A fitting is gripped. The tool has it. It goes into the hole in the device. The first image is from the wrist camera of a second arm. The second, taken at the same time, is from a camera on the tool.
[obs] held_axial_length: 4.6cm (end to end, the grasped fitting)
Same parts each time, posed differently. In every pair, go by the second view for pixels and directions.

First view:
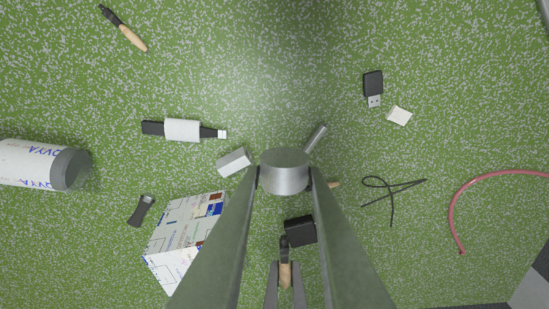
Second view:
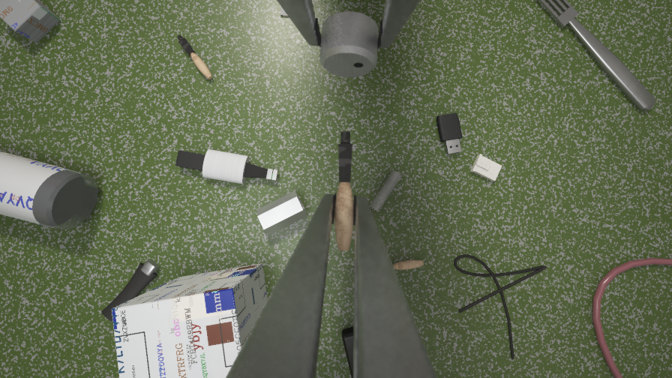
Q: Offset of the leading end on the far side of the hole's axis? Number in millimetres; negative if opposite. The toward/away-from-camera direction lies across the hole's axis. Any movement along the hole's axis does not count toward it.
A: -3.7
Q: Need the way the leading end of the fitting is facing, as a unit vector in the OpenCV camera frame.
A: [0.02, -1.00, 0.01]
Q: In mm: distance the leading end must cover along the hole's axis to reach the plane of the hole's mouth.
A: 30.1 mm

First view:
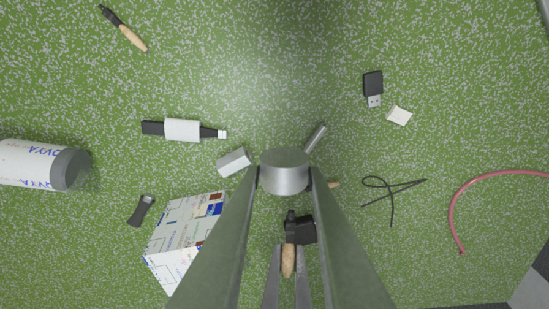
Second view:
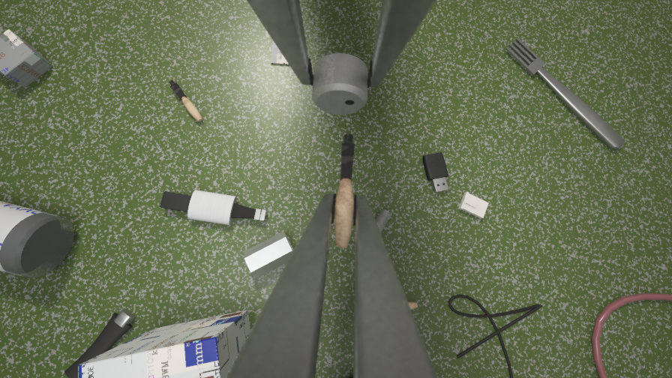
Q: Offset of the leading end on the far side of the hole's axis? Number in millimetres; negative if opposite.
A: 0.0
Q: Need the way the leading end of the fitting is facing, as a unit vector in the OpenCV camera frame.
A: [0.06, -0.95, 0.32]
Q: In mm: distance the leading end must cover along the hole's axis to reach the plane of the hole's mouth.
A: 15.6 mm

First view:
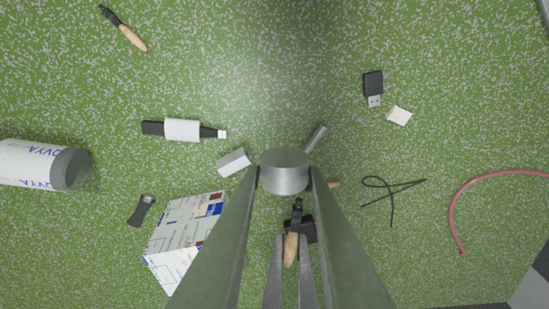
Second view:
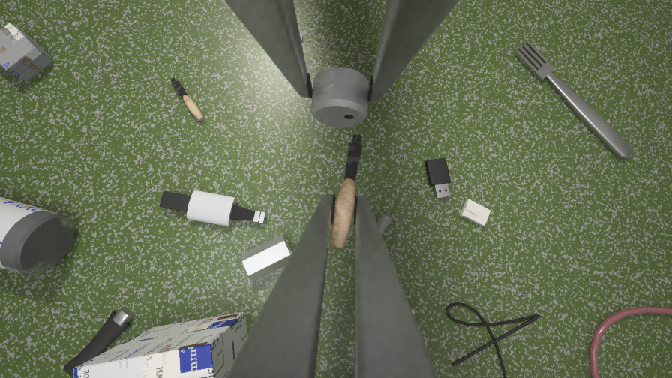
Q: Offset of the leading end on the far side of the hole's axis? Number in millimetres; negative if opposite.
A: +0.5
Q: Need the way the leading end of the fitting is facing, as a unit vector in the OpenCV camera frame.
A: [0.18, -0.94, 0.29]
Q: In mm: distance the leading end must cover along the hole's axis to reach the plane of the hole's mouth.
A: 8.2 mm

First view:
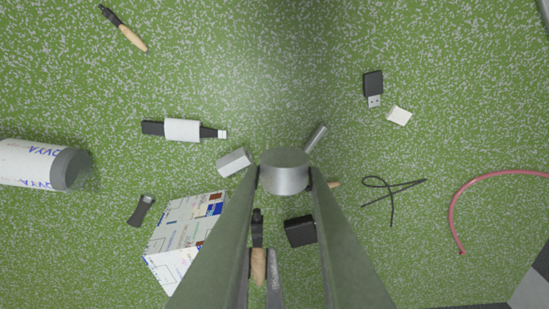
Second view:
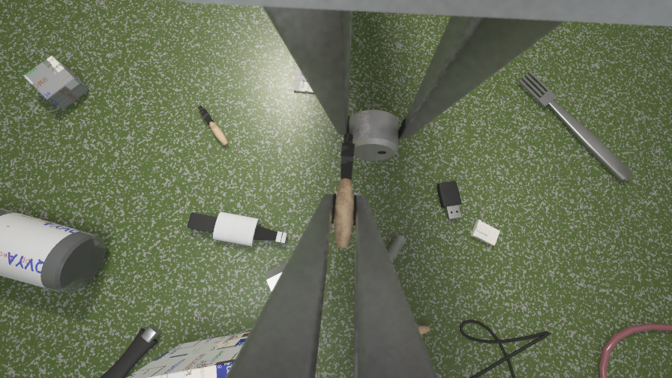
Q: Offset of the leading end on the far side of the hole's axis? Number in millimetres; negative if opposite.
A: -19.8
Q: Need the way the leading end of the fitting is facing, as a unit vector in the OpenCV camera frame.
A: [0.06, -0.95, 0.29]
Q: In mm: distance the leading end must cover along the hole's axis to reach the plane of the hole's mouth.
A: 1.2 mm

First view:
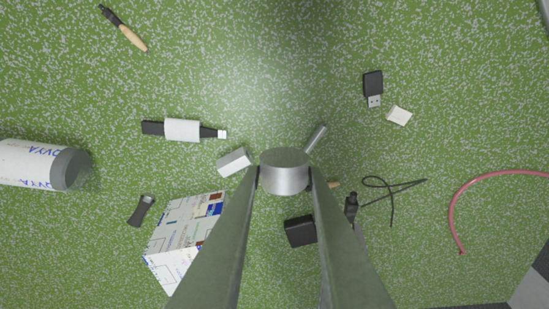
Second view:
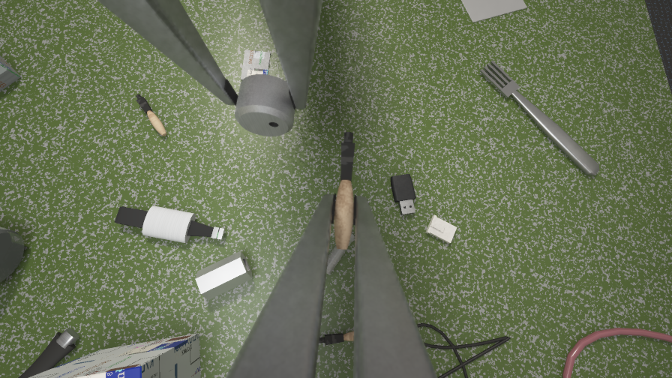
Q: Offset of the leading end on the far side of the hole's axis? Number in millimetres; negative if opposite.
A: -5.5
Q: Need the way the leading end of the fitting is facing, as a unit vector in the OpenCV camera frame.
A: [0.06, -0.98, 0.17]
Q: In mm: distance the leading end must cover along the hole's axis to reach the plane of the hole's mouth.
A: 2.8 mm
